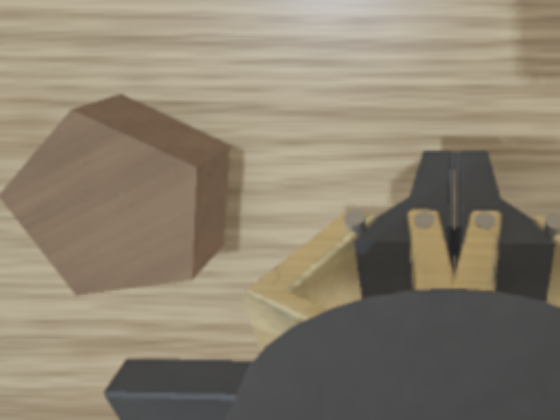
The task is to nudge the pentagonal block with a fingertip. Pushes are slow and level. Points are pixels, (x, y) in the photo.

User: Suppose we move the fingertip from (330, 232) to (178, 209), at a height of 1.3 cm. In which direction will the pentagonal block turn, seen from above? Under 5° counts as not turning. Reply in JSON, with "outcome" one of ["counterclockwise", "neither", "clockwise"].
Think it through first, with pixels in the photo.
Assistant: In the photo, it goes mostly left.
The center of mass is at (130, 197). Projected to the push's height, it's at (120, 203).
The push's line passes through the center of mass.
Pushing left, through the center of mass, slides it with almost no turn.
Answer: {"outcome": "neither"}
